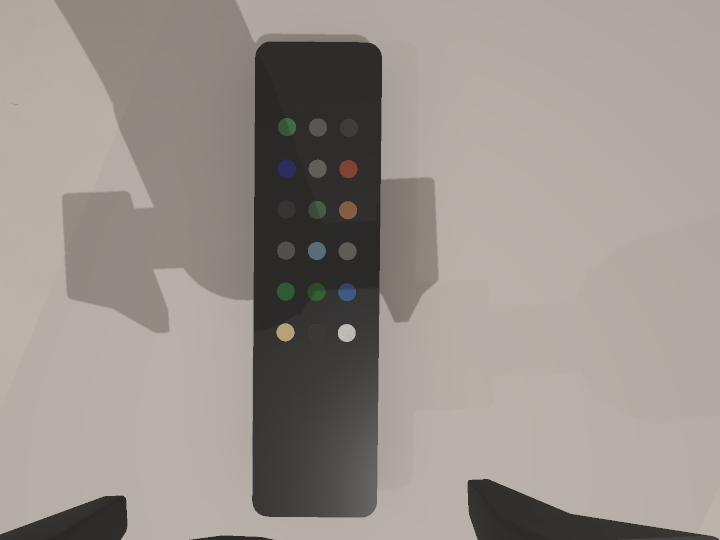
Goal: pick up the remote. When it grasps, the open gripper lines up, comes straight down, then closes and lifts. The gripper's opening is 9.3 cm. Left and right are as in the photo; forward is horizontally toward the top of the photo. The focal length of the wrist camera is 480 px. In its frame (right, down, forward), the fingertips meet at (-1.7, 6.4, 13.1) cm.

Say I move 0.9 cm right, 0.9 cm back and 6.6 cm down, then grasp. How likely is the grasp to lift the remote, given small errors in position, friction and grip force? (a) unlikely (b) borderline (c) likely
c

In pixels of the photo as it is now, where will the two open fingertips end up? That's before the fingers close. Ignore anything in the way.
(227, 450) and (453, 440)

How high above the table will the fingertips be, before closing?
1.2 cm

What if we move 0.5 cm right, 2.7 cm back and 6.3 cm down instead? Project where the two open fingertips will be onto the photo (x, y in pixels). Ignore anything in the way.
(216, 497) and (446, 487)
